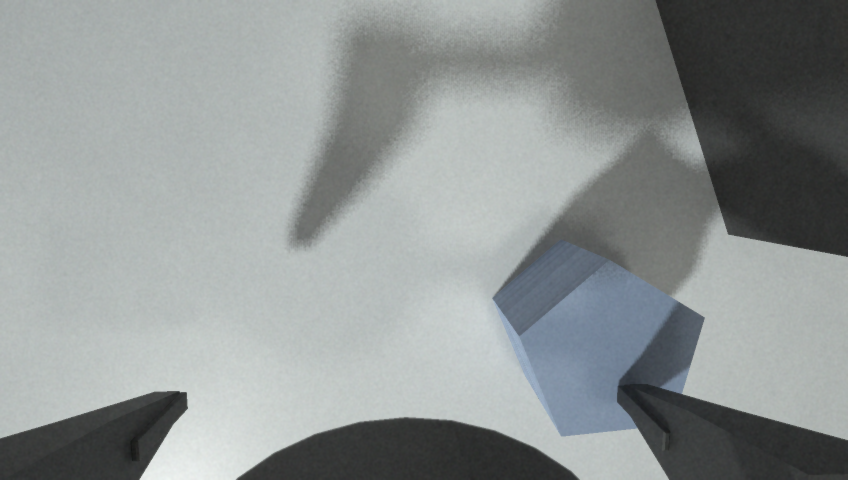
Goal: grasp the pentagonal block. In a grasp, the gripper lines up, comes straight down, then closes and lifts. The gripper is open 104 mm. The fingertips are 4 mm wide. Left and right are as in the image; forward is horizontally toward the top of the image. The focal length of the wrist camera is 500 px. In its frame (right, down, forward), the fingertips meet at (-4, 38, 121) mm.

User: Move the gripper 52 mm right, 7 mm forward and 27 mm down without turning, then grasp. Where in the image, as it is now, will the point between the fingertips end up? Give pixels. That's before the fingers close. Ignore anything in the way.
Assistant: (581, 332)

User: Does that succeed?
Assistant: Yes.

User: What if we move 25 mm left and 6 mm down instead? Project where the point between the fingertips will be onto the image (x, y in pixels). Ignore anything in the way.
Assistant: (307, 387)

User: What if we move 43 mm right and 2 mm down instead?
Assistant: (576, 389)
